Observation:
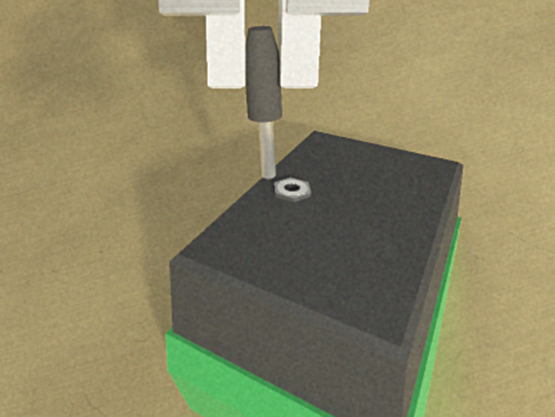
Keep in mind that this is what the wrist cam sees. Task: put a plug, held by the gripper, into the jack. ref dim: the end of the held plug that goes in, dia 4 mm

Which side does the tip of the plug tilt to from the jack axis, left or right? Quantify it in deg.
4° right
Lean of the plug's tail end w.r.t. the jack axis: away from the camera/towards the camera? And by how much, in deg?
0°
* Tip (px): [268, 176]
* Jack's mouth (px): [292, 187]
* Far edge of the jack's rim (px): [292, 183]
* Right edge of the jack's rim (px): [300, 187]
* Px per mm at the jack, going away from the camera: 1.9
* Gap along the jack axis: 2.7 mm
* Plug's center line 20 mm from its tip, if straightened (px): [269, 108]
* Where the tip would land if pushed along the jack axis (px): [268, 185]
